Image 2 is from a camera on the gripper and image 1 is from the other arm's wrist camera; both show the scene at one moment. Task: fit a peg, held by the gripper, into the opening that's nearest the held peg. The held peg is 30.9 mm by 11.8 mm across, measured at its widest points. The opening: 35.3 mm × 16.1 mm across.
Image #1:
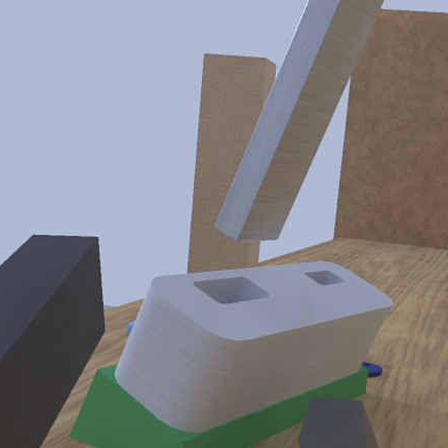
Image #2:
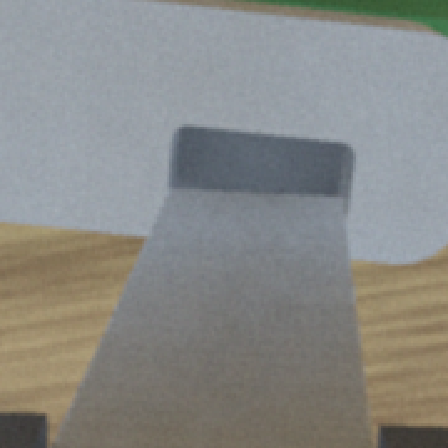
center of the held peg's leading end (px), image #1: (246, 235)
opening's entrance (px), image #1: (233, 289)
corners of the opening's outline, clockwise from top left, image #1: (190, 282), (244, 276), (273, 296), (220, 304)
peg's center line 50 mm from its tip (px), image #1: (299, 113)
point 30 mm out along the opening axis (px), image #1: (263, 221)
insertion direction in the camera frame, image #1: [-0.42, 0.85, 0.32]
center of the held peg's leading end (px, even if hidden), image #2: (255, 224)
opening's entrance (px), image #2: (260, 177)
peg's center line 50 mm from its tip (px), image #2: (243, 302)
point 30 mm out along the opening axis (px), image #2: (261, 206)
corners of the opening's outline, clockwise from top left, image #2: (172, 123), (357, 144), (346, 228), (166, 209)
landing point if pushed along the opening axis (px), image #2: (255, 202)
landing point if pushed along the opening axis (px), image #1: (225, 283)
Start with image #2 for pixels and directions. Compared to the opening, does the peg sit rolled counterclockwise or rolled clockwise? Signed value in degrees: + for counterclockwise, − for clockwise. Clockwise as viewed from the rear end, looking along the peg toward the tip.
4
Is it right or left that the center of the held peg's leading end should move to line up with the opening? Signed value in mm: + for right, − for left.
1
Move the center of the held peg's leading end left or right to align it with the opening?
right
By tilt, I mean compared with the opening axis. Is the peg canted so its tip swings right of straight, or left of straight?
Right
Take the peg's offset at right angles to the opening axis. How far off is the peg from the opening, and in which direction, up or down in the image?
5 mm down
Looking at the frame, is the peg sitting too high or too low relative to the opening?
Too low
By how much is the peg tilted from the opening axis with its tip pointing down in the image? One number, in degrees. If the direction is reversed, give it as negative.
-1
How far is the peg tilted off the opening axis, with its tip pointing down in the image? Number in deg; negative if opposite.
-1
